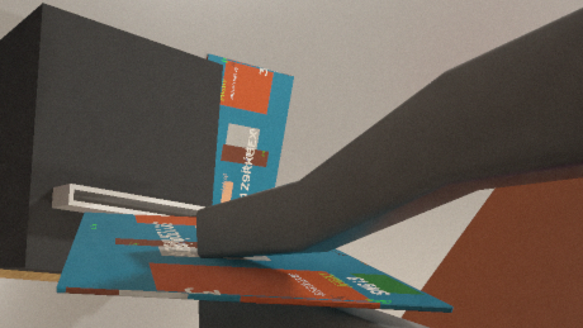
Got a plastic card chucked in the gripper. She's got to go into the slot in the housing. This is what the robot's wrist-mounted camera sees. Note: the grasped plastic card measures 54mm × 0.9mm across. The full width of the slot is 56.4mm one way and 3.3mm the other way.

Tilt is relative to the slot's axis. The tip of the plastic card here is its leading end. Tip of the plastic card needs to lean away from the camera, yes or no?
No
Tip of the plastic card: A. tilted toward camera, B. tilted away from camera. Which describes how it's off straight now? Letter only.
B
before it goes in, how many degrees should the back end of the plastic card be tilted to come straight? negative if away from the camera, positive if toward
-34°
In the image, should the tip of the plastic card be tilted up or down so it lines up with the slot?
down
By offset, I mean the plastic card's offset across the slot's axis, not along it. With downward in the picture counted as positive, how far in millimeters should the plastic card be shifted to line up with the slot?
-4 mm
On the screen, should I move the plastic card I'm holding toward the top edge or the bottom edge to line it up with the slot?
top
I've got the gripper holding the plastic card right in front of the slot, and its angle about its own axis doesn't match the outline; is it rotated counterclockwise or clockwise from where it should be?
It's rotated 5° counterclockwise from where it should be.
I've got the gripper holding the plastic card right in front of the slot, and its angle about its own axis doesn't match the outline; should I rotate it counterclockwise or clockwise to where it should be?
Rotate it 5° clockwise.
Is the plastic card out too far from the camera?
No
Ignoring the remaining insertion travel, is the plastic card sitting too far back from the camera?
No.
